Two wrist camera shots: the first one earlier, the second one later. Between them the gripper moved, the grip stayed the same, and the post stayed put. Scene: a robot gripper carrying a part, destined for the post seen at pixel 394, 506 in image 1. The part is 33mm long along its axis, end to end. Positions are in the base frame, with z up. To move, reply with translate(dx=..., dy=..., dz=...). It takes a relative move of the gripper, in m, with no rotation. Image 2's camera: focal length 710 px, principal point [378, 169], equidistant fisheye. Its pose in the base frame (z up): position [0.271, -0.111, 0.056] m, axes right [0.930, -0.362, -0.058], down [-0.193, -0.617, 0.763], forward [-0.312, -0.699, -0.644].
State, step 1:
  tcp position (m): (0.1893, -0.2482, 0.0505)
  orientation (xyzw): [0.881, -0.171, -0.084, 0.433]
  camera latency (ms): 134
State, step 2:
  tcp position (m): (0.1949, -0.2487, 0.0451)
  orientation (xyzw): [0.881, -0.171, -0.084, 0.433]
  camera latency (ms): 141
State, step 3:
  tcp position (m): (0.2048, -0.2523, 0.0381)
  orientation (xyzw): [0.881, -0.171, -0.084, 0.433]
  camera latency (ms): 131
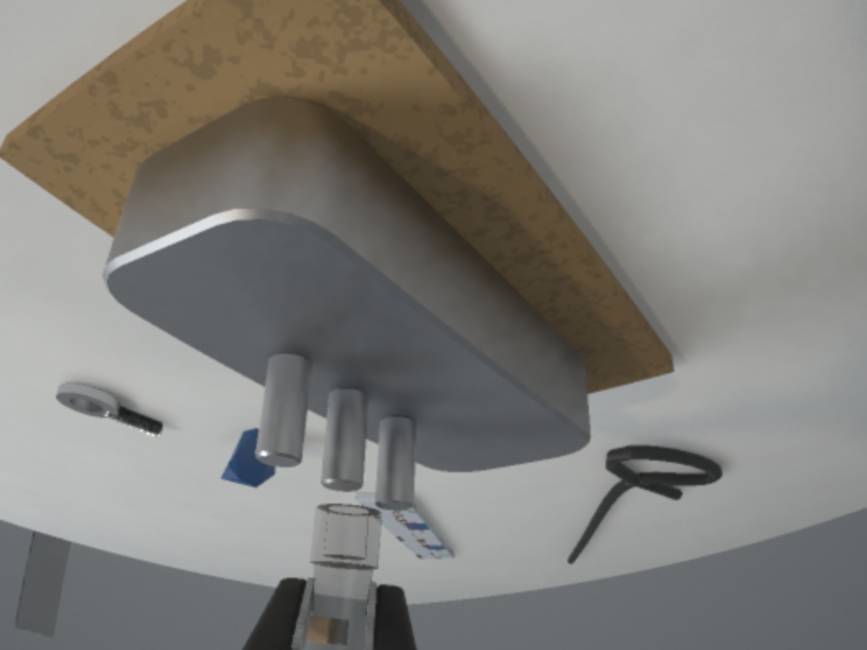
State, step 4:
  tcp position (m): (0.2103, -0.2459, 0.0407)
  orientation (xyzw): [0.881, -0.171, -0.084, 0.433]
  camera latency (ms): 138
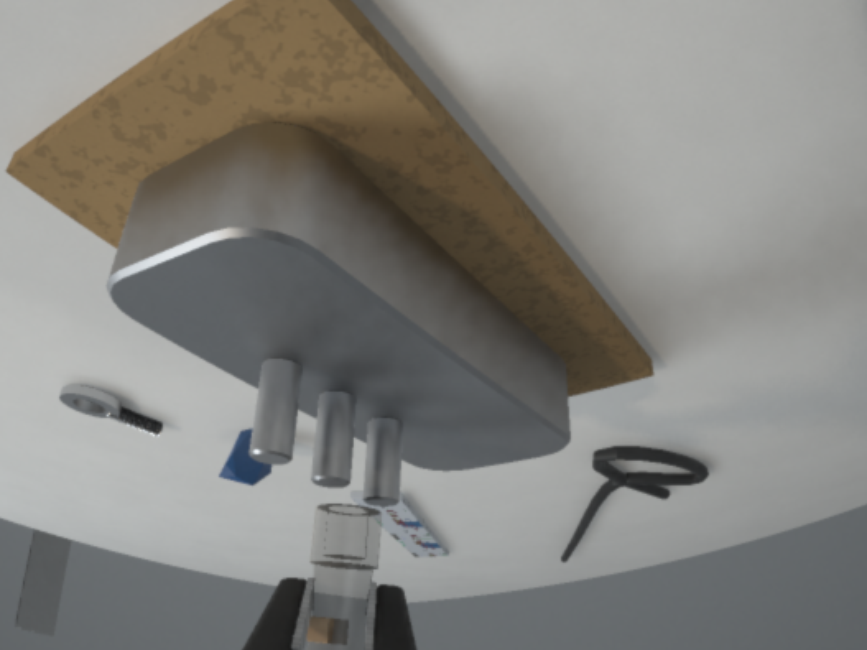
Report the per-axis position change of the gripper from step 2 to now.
(0.0154, 0.0028, -0.0044)
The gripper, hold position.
translate(dx=0.0000, dy=0.0000, dz=0.0000)
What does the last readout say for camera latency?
138 ms
